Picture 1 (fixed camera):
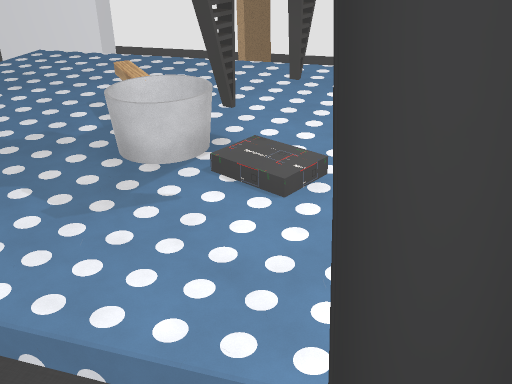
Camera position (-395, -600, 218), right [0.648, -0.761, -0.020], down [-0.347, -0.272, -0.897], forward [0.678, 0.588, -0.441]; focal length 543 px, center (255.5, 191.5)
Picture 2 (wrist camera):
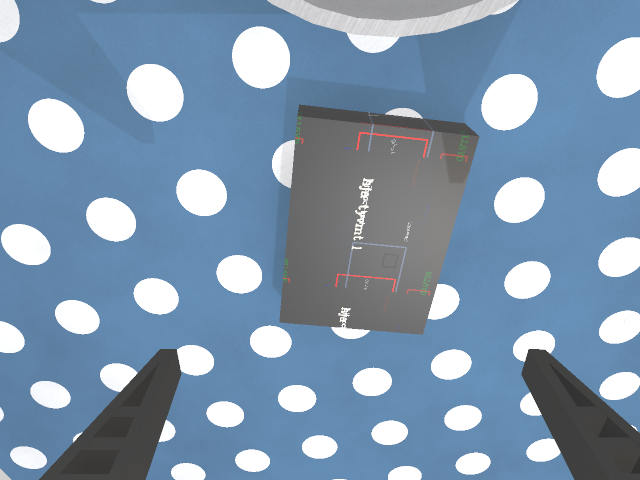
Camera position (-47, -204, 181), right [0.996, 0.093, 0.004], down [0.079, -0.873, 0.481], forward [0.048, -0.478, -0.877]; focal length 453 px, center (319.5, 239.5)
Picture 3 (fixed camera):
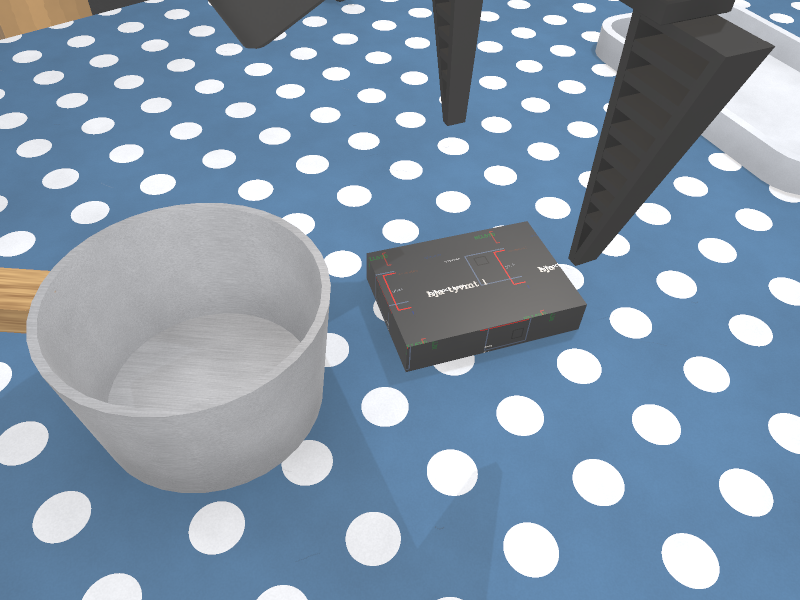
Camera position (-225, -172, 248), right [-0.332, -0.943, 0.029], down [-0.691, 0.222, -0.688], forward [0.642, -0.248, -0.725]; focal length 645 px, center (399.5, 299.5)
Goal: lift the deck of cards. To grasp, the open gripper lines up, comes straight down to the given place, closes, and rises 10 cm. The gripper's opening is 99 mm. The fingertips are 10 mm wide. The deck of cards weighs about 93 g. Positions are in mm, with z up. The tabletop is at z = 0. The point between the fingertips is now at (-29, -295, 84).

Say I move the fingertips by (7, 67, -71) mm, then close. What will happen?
The fingers miss it, and close on air.

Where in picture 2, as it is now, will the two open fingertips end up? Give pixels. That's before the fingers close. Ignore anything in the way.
(243, 79) and (523, 80)

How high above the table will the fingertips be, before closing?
14 mm

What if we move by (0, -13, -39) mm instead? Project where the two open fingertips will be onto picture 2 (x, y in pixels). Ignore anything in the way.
(208, 313) and (472, 314)

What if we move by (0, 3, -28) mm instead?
(201, 293) and (494, 294)
